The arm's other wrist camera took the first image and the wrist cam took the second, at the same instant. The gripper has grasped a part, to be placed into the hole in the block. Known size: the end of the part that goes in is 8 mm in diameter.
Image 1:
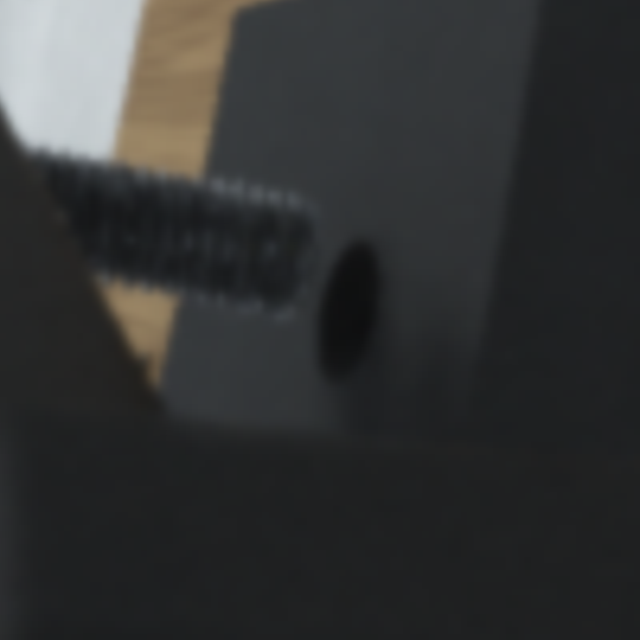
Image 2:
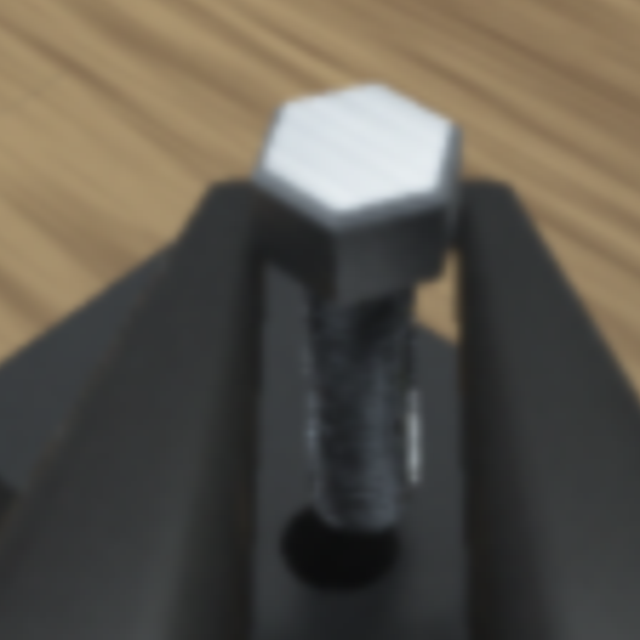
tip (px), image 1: (296, 259)
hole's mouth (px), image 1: (346, 311)
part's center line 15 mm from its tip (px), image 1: (72, 215)
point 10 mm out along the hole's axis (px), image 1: (202, 283)
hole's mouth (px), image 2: (339, 544)
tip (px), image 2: (362, 495)
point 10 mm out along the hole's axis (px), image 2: (338, 468)
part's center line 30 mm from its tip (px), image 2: (359, 224)
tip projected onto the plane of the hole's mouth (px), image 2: (362, 525)
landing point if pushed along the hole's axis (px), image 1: (355, 270)
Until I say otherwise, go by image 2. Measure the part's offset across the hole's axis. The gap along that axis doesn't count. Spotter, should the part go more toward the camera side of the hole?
Yes
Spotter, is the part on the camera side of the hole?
No
